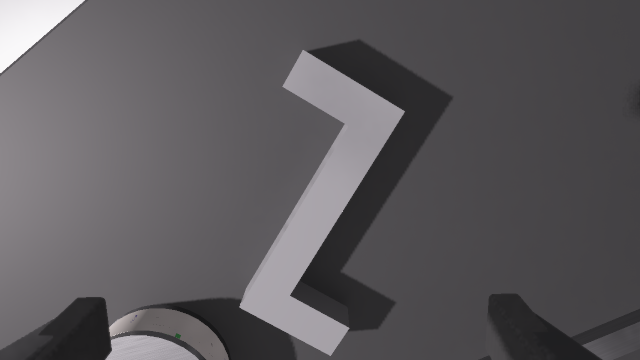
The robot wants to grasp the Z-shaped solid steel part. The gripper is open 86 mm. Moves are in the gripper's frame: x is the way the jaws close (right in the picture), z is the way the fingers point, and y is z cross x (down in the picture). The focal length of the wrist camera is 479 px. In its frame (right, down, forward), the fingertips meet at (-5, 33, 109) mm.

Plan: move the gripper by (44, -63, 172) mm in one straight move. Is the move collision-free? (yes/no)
no

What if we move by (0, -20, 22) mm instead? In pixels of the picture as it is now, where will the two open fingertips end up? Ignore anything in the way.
(137, 212) and (464, 209)

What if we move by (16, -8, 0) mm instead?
(176, 290) and (561, 287)

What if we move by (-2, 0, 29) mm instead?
(148, 271) and (447, 268)

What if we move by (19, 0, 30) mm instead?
(219, 270) and (518, 267)
